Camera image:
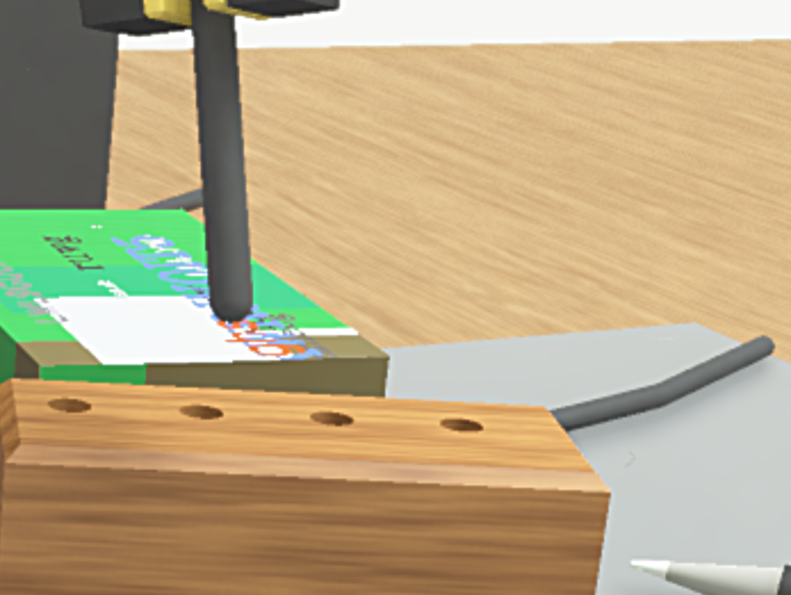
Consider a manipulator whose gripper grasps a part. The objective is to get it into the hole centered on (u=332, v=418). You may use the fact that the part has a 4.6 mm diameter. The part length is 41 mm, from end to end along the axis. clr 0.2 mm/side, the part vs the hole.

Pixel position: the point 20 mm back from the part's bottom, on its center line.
(220, 130)

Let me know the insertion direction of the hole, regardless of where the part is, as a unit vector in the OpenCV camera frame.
[-0.08, 0.94, 0.33]

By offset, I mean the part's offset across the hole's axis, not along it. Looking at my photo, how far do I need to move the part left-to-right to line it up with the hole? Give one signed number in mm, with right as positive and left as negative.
+11.9 mm

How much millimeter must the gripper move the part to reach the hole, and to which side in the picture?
11.9 mm to the right

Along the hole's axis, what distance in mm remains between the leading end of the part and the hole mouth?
16.5 mm

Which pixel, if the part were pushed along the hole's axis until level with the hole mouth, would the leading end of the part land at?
(217, 471)

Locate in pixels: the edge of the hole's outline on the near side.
(331, 425)

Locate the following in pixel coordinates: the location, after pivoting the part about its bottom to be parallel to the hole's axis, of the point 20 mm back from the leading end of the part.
(251, 134)

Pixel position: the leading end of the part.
(232, 323)

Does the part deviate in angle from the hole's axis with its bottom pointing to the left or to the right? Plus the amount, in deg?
10° right

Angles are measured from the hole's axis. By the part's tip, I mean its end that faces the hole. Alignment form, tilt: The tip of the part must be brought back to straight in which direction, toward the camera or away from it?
The tip must be brought back 17° away from the camera.

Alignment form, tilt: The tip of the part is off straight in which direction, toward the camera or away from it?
The tip is off straight by 17° toward the camera.

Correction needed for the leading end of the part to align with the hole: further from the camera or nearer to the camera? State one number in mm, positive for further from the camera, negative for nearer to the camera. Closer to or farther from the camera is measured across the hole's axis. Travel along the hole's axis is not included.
+22.6

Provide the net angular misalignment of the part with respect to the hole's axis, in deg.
19
